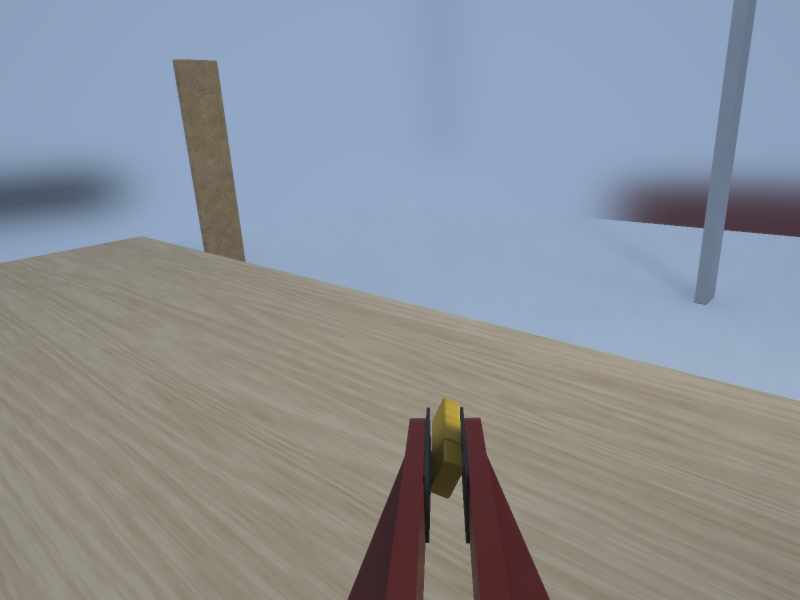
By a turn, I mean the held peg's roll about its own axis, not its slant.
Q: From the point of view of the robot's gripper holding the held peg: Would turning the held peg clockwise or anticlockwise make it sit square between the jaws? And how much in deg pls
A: Anticlockwise, 24.7°

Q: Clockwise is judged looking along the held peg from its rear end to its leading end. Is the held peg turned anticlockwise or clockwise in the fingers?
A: Clockwise
